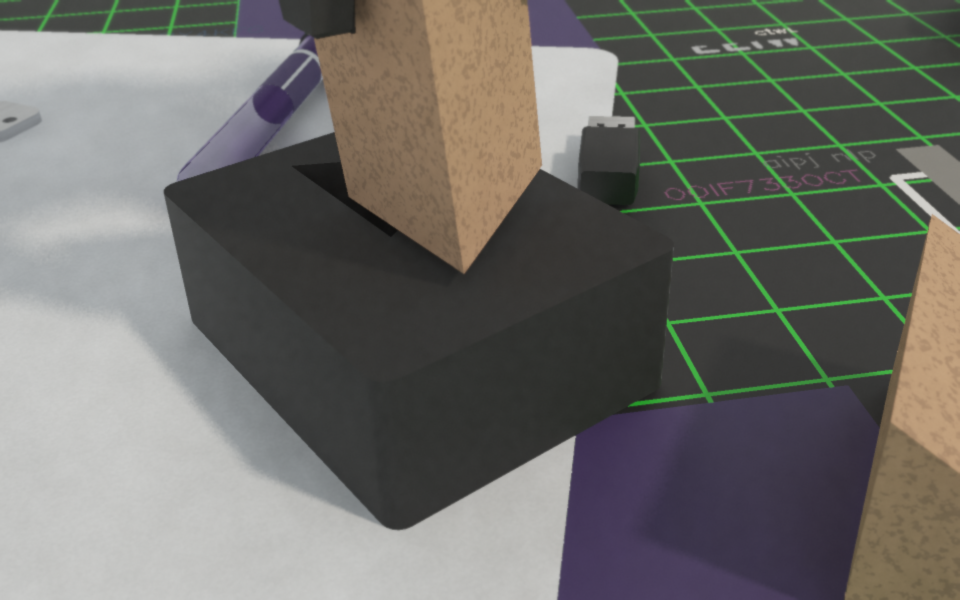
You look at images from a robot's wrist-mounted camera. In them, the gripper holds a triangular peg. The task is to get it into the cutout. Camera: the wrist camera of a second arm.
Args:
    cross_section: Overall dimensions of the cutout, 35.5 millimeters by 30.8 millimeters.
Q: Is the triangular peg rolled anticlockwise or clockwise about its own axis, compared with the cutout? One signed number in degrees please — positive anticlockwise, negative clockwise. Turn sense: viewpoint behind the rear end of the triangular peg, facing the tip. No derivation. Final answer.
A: 0
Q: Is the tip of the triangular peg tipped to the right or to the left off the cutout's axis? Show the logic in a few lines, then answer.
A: Tip at (451, 208)
30 mm back along its center line: (425, 41)
If it were straight, that would be at (443, 38)
The difference has a component of 18.2 px to the left
At about 6.49 px/mm, that's 18.2 / 6.49 = 2.8 mm
Its rear end leans asin(2.8 / 30) = 5° that way, so its tip points to the right
Final answer: right
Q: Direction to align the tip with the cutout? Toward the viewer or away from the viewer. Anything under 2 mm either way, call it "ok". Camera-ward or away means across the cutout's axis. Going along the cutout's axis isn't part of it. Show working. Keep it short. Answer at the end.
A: Tip at (451, 208), cutout at (385, 182)
Gap along the axis ≈ 3.8 mm
Pushed straight in, it lands at (452, 228)
Its miss has a component of 49.8 px toward the viewer
Scale that way ≈ 2.66 px/mm
Offset = 49.8 / 2.66 = 18.7 mm
Final answer: away
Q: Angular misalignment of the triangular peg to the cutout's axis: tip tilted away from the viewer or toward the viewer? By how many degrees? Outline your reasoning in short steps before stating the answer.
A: If it were straight, the triangular peg would be seen about 61° from end-on
It's seen about 60° from end-on
Its rear end leans 61 - 60 = 1° toward the viewer, so its tip points away from the viewer
Final answer: 1° away
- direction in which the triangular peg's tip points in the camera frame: [0.12, 0.81, 0.58]
